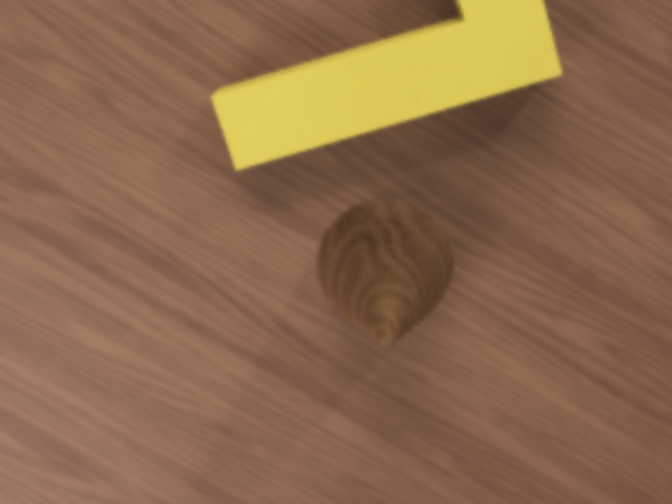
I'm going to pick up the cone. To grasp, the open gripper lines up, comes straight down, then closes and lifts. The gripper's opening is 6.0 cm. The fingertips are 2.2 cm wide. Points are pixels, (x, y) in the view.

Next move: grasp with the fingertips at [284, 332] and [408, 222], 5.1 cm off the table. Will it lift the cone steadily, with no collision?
No
